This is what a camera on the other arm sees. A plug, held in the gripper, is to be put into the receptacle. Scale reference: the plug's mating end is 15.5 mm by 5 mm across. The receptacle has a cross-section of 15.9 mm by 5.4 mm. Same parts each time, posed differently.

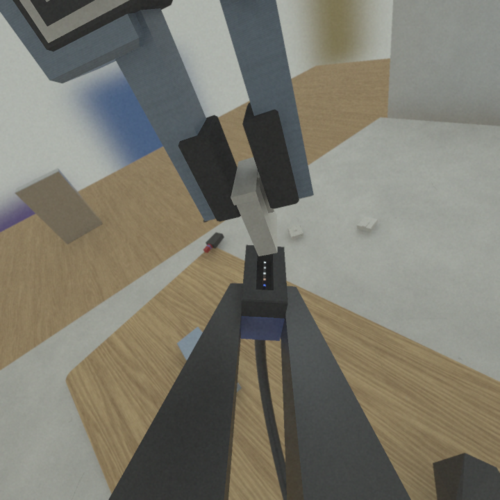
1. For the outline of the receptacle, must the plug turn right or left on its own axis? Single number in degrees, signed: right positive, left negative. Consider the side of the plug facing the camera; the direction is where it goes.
+1

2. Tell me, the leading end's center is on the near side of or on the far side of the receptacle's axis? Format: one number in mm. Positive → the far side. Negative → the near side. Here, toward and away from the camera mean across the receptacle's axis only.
-2.1

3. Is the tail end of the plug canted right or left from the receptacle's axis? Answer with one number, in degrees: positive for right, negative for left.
-20

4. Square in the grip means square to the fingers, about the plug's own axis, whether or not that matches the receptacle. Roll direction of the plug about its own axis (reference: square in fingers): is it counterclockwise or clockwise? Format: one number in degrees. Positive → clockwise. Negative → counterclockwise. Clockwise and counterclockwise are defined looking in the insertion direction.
0

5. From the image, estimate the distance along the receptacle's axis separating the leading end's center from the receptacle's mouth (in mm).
16.8 mm

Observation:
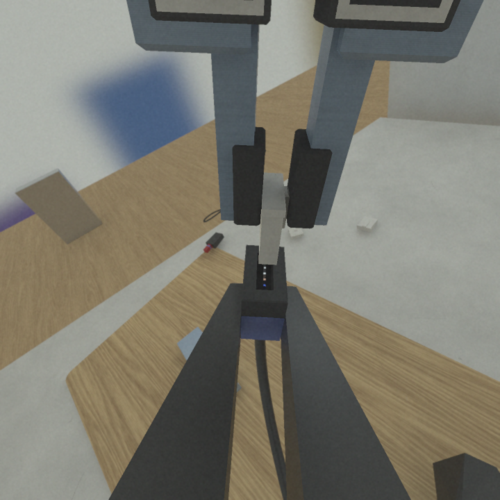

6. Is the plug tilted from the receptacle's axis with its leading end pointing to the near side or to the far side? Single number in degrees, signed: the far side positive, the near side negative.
0

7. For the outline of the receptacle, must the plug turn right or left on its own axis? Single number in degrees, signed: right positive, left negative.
0

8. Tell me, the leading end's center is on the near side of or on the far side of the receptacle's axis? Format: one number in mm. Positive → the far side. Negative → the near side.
0.0

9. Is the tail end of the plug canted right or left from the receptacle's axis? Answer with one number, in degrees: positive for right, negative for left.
0

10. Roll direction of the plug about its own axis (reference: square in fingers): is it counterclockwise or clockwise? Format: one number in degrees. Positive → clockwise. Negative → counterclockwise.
0

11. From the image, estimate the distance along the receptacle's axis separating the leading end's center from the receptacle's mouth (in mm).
11.0 mm

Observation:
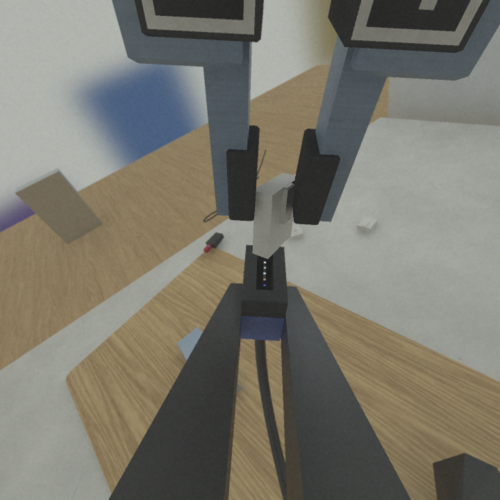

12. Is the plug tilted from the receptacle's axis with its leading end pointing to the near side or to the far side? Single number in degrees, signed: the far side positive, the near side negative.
-11

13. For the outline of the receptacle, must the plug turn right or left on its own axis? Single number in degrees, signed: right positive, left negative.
+29

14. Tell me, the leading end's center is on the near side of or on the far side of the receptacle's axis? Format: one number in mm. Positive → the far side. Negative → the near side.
+1.3

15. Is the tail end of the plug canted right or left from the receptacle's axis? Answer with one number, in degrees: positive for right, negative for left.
-2

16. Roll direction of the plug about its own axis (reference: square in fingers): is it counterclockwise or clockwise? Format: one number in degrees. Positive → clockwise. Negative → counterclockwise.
+29

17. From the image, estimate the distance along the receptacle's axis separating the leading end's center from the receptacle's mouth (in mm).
10.5 mm

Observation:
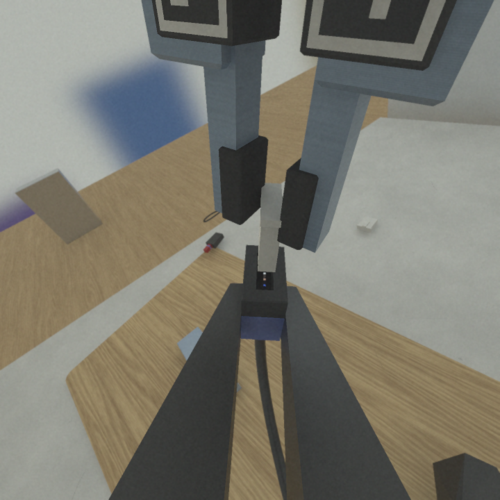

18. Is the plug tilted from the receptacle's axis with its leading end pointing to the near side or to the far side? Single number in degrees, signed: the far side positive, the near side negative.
0

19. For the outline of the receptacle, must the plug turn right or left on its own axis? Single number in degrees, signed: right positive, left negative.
0

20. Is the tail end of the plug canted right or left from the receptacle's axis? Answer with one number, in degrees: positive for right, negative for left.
0

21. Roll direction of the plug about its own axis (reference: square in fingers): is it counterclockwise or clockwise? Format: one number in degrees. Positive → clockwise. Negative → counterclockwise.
-30

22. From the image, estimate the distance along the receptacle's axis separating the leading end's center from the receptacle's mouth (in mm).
7.9 mm

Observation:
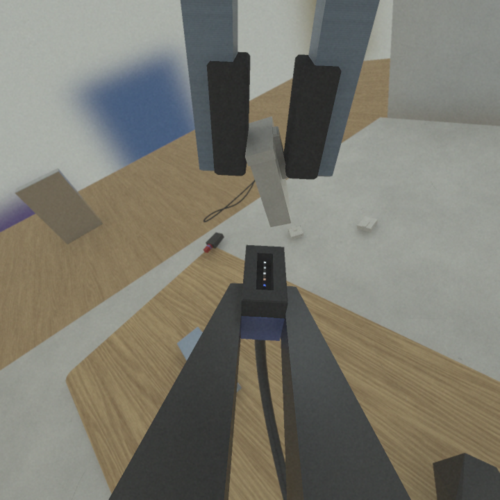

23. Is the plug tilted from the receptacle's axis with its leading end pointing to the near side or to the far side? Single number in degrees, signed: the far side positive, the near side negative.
+3

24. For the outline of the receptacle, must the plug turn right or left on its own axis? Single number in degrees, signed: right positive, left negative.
0

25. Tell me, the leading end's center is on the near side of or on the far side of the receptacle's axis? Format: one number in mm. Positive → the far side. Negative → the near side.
-0.2

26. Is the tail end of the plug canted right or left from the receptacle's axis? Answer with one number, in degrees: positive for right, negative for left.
-19

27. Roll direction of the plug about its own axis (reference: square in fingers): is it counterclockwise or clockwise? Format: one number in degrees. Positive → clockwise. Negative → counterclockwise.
0

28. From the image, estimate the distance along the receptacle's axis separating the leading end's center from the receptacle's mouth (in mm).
25.4 mm

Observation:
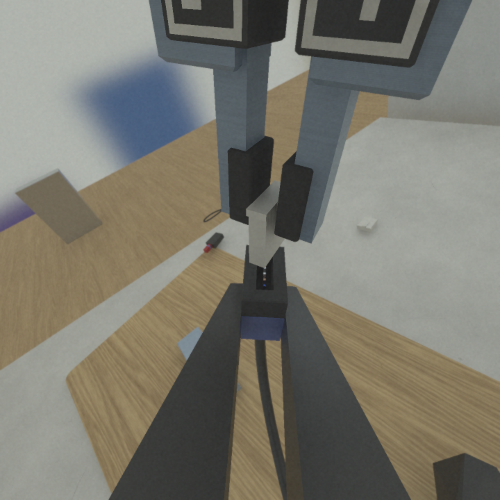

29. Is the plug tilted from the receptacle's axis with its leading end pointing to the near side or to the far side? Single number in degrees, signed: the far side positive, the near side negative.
-2

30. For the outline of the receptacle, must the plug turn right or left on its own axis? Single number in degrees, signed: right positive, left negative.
+26

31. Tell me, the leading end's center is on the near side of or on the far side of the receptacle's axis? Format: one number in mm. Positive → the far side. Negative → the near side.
+1.7

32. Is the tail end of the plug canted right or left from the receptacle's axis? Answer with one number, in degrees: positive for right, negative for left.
-2

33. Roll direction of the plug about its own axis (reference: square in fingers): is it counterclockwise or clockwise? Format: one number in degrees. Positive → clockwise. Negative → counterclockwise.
0

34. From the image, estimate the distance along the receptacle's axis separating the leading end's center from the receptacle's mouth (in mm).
7.6 mm

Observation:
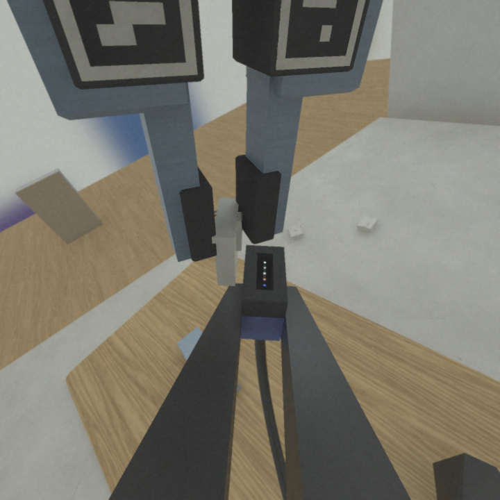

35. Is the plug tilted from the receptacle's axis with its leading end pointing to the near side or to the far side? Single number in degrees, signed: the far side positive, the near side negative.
-1

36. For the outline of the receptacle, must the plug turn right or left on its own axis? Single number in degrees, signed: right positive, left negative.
-1

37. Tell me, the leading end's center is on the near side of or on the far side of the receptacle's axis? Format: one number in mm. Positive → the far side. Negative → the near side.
-2.8

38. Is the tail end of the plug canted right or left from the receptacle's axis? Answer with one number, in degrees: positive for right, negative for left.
0

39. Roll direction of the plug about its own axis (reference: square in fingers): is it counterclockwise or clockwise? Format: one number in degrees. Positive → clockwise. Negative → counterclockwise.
+26

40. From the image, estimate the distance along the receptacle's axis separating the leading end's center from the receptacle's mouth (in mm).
4.4 mm

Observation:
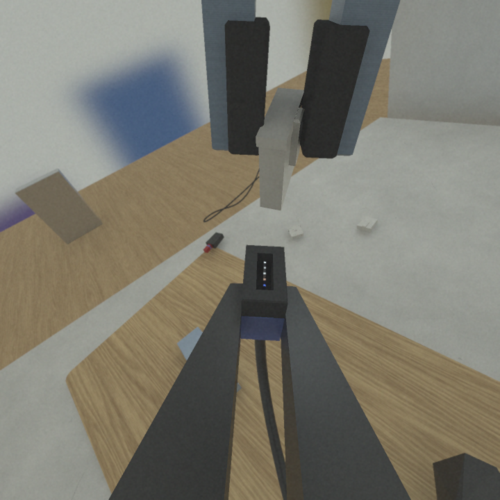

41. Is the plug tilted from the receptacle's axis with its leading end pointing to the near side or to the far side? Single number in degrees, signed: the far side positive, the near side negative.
+14

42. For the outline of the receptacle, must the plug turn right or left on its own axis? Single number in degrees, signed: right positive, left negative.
+14

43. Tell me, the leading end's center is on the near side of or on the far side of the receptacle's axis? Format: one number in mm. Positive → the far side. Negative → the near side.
+1.2

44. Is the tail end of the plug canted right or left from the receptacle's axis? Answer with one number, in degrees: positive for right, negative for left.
-3

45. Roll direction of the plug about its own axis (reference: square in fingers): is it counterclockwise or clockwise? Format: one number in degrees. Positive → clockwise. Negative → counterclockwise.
+14

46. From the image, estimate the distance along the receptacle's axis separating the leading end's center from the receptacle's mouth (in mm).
30.3 mm
